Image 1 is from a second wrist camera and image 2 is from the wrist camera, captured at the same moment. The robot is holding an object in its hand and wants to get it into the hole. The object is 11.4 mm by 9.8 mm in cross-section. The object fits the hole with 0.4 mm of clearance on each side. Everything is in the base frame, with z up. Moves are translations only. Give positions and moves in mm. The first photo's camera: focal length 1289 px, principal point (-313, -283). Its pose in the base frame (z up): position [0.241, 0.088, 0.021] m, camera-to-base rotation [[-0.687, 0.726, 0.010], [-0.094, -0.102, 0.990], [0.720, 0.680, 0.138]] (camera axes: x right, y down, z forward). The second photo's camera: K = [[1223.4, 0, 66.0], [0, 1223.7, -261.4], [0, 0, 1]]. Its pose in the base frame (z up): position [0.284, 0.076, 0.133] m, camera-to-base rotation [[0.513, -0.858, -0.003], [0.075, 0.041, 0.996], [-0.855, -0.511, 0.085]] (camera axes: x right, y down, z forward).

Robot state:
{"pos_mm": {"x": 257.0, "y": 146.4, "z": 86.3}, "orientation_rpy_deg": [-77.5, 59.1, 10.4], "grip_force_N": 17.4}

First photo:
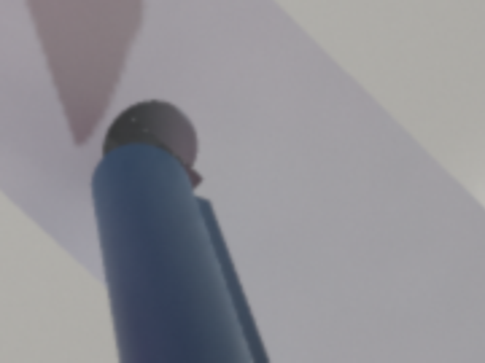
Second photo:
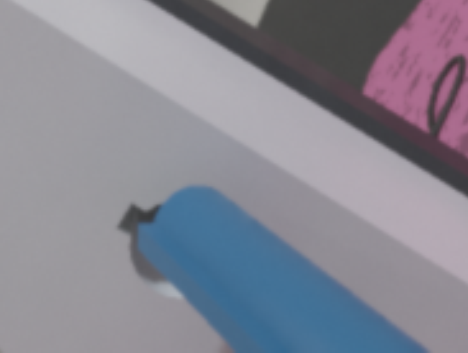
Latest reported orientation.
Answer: [-77.5, 59.1, 10.4]
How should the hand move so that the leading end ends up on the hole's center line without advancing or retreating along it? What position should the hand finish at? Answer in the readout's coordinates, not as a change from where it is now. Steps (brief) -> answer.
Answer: Now at {"x": 257.0, "y": 146.4, "z": 86.3}
Move by {"x": -3.9, "y": 0.2, "z": 0.0}
x: 257.0 - 3.9 = 253.1
y: 146.4 + 0.2 = 146.6
z: 86.3 + 0.0 = 86.3
Answer: {"x": 253.1, "y": 146.6, "z": 86.3}
